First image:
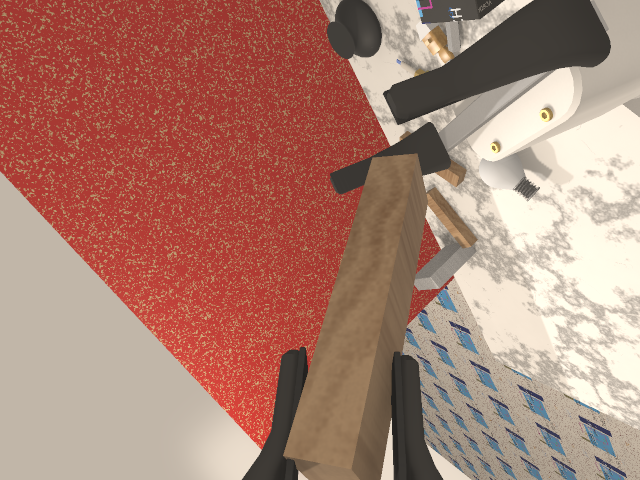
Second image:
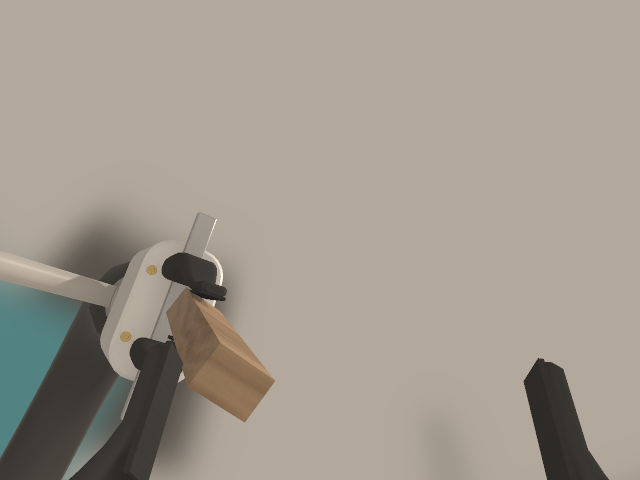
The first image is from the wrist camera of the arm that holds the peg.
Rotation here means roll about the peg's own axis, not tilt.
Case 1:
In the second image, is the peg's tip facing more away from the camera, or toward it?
toward
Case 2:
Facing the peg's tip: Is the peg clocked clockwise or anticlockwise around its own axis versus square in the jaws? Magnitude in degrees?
clockwise, 17°
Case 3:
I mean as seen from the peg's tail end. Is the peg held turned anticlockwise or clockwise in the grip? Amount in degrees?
anticlockwise, 17°
